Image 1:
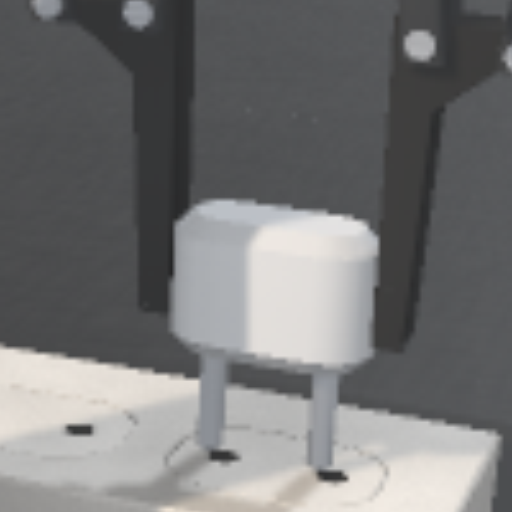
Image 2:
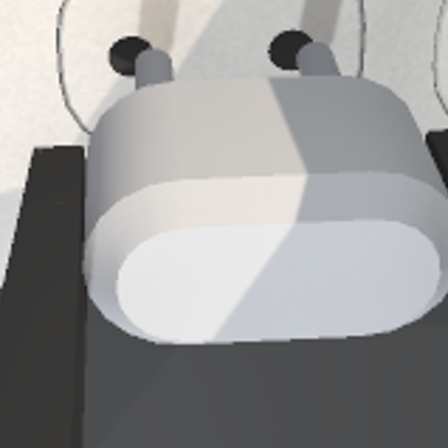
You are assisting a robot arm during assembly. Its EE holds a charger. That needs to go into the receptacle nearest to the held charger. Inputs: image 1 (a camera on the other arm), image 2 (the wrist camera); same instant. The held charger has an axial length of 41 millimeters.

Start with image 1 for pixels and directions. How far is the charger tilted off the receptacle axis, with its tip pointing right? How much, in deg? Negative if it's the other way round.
0

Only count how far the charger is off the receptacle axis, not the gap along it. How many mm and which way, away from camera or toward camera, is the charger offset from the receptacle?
0.9 mm away from the camera.

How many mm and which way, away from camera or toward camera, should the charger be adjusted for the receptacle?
0.9 mm toward the camera.

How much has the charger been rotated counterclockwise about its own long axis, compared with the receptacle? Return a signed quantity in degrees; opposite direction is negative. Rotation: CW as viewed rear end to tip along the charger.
0

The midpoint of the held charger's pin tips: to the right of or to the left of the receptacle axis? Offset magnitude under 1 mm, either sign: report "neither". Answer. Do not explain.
left

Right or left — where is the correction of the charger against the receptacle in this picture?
Right

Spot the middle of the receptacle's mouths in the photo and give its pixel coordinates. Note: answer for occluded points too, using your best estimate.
[277, 466]

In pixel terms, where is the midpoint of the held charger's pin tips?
[263, 456]

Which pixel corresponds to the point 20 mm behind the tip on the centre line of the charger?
[272, 343]

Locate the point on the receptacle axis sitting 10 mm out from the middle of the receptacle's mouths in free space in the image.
[281, 410]

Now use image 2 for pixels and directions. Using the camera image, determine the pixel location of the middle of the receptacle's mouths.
[211, 53]

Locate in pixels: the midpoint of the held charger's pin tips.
[234, 59]

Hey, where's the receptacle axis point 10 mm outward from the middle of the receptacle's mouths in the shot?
[218, 96]

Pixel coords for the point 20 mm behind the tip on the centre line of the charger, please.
[252, 150]

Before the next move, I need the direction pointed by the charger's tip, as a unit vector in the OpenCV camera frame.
[-0.05, -0.44, 0.90]

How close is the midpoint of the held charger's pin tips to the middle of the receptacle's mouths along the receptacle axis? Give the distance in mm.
1.2 mm

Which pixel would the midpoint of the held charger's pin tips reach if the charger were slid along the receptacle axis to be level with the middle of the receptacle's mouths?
[233, 54]

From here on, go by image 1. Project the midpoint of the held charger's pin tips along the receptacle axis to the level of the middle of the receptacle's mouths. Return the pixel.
[263, 462]

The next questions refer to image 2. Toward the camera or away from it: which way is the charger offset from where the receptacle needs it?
Away

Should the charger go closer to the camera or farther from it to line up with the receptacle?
Closer
